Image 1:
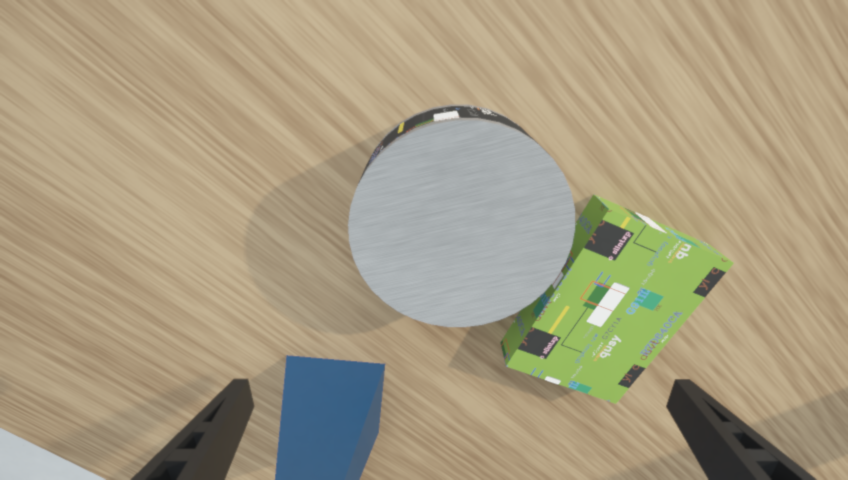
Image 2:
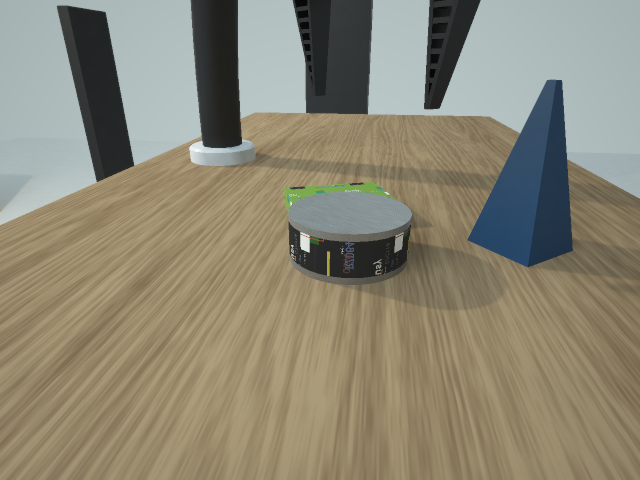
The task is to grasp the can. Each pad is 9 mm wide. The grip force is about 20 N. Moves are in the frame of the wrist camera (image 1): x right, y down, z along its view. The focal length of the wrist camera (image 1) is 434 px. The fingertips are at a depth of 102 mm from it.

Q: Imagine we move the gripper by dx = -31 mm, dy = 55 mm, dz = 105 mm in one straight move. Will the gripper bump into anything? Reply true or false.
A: true
